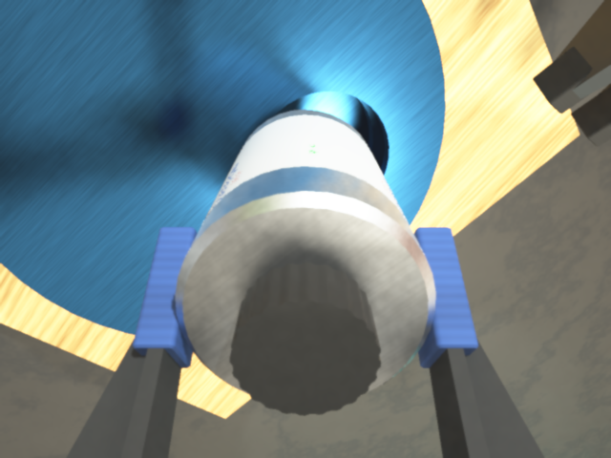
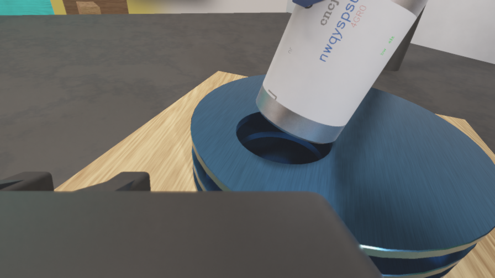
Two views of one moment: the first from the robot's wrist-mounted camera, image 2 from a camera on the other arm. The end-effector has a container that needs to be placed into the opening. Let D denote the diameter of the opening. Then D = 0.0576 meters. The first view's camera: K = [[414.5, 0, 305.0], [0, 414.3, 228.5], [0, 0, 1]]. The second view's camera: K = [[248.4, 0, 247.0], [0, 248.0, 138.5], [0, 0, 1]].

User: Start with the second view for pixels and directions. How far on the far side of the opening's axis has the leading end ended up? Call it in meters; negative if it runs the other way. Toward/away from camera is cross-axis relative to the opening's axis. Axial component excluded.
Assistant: 0.0080
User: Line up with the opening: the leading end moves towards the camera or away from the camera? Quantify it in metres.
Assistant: towards, 0.0080 m
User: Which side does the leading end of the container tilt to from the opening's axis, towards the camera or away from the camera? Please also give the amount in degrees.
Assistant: towards, 6 degrees
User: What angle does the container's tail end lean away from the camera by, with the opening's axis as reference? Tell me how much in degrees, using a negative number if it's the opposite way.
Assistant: 6
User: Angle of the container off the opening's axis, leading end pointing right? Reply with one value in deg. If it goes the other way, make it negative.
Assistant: -15
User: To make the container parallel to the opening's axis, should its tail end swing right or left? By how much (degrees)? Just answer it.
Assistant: left, 15 degrees
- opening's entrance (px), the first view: (323, 164)
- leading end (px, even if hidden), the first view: (305, 178)
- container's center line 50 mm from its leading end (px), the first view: (305, 237)
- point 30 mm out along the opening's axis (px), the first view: (348, 198)
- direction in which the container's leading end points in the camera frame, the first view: [0.00, -0.44, 0.90]
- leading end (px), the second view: (295, 118)
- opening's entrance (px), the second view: (283, 133)
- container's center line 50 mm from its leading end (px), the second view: (339, 36)
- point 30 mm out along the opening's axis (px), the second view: (292, 86)
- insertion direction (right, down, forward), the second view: [-0.08, 0.82, 0.56]
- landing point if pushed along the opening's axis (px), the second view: (293, 128)
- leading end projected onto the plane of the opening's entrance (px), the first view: (301, 171)
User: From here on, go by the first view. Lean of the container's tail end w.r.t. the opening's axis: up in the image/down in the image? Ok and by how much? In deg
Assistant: up, 6 degrees
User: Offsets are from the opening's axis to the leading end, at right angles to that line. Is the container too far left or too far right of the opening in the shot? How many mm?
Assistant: Left, 9.2 mm
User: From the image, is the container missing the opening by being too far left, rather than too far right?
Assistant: Yes
